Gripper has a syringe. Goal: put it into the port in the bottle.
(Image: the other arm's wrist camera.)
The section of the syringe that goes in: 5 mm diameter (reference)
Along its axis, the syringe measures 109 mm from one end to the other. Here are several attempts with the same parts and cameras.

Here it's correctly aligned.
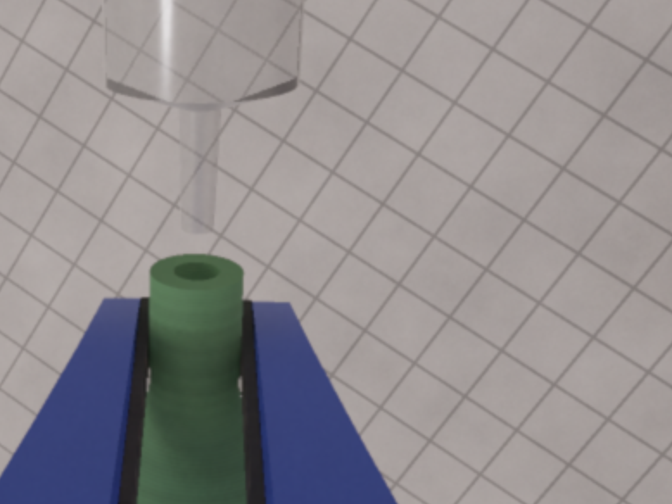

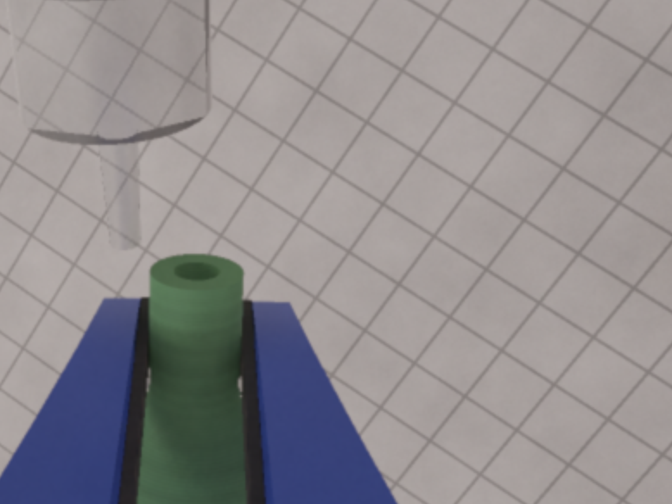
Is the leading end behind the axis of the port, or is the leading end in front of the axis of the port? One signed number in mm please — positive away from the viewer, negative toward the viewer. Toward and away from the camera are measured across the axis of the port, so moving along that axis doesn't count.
2

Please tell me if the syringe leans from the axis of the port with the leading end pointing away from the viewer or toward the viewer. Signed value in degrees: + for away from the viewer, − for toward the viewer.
8
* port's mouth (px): [196, 271]
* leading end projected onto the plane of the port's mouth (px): [125, 263]
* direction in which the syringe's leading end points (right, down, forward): [0.08, 0.87, 0.49]

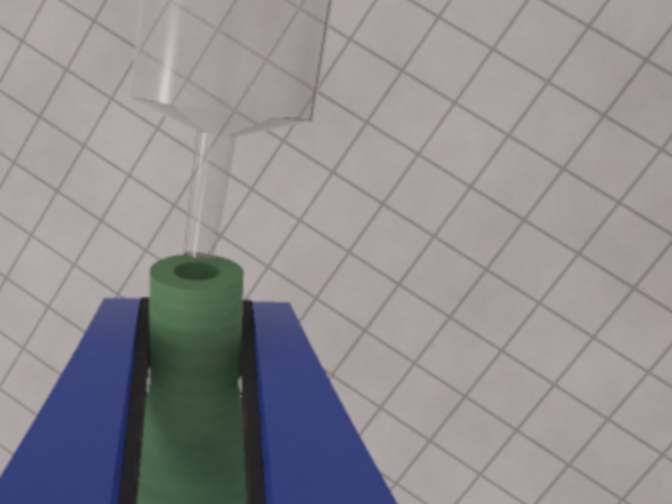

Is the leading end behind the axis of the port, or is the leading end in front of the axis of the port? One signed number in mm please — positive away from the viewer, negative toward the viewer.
1

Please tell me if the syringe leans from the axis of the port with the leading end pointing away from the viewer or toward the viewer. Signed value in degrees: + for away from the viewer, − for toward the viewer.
-12
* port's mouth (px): [196, 271]
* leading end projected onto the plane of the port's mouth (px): [198, 266]
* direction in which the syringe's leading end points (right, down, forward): [-0.12, 0.98, 0.18]

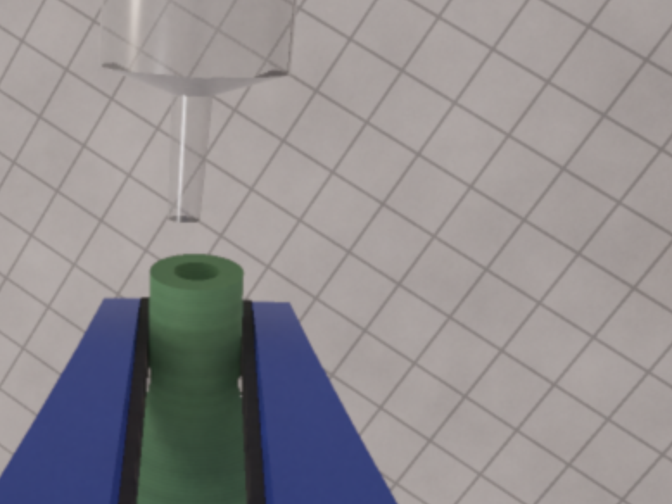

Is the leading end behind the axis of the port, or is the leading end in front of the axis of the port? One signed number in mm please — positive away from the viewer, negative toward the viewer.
0

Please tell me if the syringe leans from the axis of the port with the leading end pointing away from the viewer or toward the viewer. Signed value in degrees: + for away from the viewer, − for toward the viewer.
-7
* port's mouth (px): [196, 271]
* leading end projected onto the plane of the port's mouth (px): [183, 269]
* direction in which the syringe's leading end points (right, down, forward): [-0.04, 0.96, 0.26]

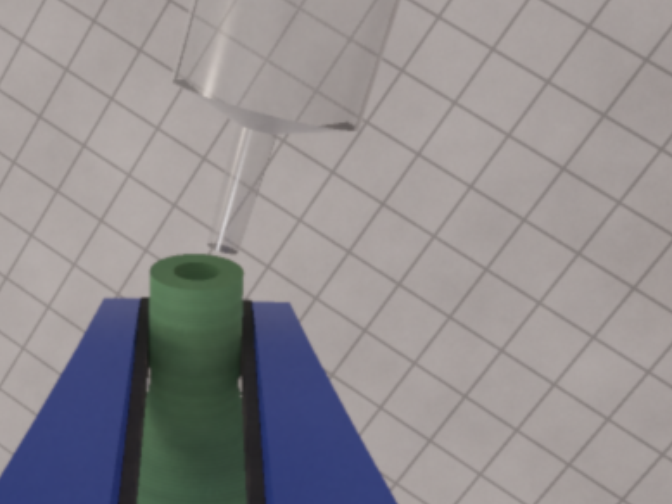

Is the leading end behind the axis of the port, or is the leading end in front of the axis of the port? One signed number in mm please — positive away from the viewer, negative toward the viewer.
-1

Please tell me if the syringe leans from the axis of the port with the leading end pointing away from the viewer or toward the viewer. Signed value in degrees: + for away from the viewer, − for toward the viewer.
-7
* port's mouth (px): [196, 271]
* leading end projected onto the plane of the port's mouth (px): [221, 274]
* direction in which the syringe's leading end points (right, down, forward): [-0.23, 0.93, 0.28]

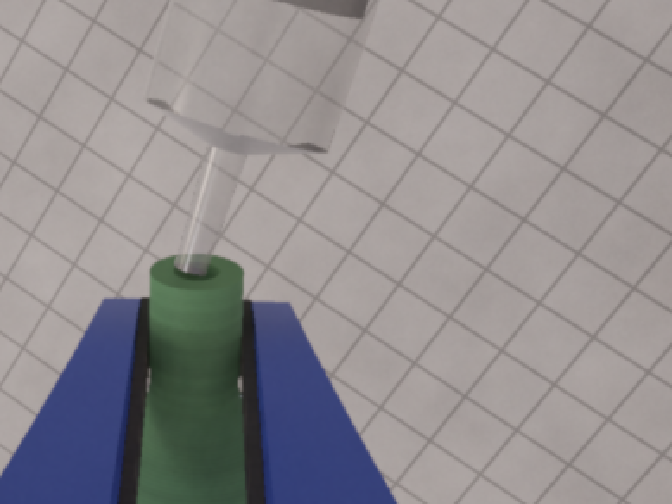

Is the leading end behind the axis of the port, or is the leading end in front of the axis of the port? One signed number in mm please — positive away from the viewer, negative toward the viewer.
-3

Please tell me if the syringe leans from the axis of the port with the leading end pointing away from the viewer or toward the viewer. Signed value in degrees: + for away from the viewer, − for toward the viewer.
-10
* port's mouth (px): [196, 271]
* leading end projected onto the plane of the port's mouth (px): [189, 280]
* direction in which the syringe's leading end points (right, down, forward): [-0.26, 0.94, 0.24]

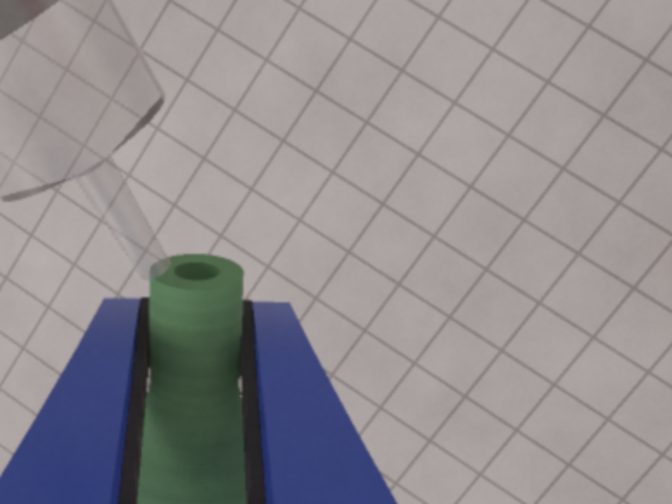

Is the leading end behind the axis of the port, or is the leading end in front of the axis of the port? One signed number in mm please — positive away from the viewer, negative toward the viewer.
-6

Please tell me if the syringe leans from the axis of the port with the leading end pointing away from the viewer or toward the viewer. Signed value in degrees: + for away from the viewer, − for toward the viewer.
4
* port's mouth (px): [196, 271]
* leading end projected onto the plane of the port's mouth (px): [156, 288]
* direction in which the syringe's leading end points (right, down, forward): [0.51, 0.79, 0.34]

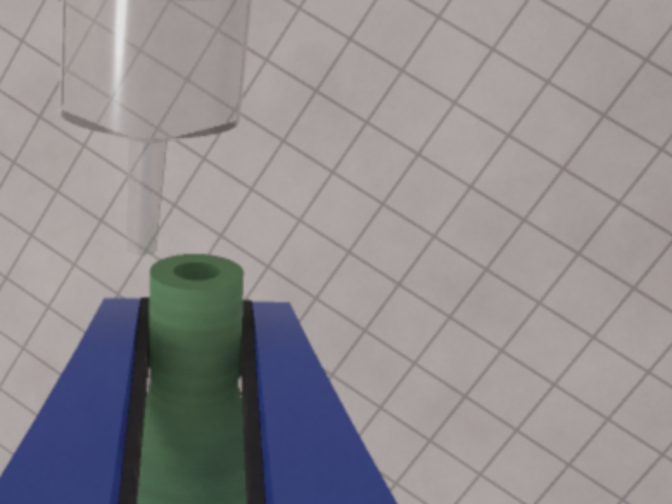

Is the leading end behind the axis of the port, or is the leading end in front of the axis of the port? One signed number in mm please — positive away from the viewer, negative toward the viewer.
7

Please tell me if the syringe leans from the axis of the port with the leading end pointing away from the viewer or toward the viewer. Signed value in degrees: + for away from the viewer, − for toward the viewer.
0
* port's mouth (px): [196, 271]
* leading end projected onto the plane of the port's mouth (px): [141, 251]
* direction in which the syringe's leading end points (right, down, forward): [-0.04, 0.92, 0.38]
